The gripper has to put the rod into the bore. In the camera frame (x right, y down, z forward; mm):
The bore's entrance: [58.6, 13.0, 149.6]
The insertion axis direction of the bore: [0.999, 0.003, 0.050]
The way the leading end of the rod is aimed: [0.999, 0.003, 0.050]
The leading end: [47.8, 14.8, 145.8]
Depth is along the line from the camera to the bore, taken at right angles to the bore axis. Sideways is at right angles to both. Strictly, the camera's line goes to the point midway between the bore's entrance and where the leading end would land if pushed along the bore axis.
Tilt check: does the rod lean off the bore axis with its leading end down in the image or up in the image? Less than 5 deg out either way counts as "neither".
neither
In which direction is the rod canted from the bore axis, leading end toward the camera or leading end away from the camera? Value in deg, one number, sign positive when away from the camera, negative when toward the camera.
0
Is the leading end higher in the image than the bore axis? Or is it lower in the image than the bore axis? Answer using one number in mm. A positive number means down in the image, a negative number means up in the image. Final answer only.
2
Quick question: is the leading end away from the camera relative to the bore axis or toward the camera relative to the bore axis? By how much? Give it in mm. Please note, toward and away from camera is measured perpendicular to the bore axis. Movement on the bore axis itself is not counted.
Toward, 3 mm
